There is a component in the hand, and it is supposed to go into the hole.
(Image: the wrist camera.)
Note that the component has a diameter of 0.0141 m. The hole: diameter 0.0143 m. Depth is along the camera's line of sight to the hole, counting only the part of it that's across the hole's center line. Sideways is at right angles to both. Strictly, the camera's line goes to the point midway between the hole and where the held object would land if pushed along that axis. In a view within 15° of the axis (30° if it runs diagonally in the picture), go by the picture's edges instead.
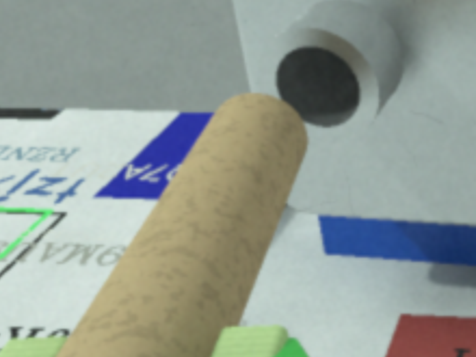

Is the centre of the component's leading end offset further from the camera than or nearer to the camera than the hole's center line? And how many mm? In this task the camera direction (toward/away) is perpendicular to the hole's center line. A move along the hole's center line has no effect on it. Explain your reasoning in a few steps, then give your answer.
Tip at (259, 136), hole at (317, 87)
Gap along the axis ≈ 15.3 mm
Pushed straight in, it lands at (300, 93)
Its miss has a component of 16.4 px further from the camera
Scale that way ≈ 5.14 px/mm
Offset = 16.4 / 5.14 = 3.2 mm
=> 3.2 mm further
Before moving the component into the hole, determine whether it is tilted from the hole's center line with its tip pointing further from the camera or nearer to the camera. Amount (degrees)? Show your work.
If it were straight, the component would be seen about 38° from end-on
It's seen about 29° from end-on
Its rear end leans 38 - 29 = 9° nearer to the camera, so its tip points further from the camera
=> 9 degrees further
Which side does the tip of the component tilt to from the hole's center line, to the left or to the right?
Left
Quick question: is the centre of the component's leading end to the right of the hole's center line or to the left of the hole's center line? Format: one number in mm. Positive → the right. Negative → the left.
-1.4
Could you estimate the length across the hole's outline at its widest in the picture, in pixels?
91
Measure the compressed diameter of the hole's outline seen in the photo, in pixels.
73
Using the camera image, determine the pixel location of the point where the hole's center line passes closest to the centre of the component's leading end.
(279, 130)
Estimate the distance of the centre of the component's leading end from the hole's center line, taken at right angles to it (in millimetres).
3.5
